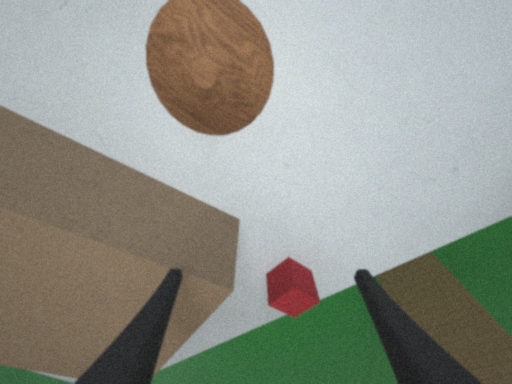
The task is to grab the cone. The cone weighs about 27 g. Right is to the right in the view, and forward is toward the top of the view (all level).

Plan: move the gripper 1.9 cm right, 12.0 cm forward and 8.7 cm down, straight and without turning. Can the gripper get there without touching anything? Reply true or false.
false

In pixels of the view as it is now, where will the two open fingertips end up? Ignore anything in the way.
(218, 18) and (375, 22)
